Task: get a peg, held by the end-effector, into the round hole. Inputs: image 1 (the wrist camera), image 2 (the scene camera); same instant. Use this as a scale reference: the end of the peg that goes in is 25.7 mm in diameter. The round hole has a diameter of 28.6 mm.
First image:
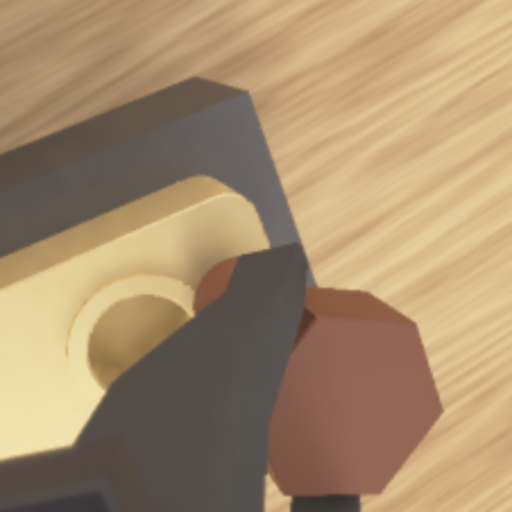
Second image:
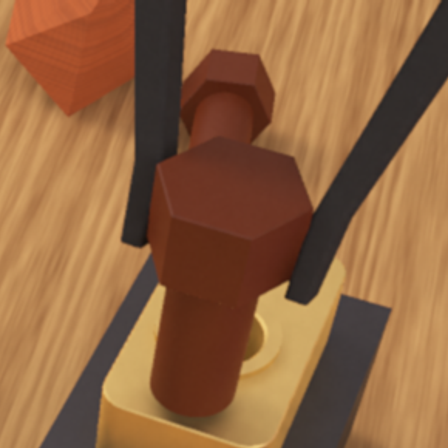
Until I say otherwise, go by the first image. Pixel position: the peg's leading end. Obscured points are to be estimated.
(239, 301)
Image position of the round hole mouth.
(145, 348)
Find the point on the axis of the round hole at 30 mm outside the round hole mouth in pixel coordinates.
(171, 392)
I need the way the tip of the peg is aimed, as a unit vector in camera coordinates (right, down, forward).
[-0.36, -0.30, 0.89]
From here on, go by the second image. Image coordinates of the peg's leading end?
(191, 388)
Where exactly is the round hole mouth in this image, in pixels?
(218, 330)
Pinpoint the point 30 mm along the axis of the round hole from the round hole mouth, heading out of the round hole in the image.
(233, 255)
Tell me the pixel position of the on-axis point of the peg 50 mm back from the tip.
(218, 259)
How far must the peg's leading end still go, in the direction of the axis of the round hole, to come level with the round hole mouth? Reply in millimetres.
0 mm
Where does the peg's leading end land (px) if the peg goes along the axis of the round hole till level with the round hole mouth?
(191, 389)
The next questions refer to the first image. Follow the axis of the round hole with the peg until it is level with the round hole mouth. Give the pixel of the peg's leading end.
(238, 301)
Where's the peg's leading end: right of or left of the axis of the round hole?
right
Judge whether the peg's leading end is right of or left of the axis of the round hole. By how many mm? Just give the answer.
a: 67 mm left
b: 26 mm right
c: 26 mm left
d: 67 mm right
b
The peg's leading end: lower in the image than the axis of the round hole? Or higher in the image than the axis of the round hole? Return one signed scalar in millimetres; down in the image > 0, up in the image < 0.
-10
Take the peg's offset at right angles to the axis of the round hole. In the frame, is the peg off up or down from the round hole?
up
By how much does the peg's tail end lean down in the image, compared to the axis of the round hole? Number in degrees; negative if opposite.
-1
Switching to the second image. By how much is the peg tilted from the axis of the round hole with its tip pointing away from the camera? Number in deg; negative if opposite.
0
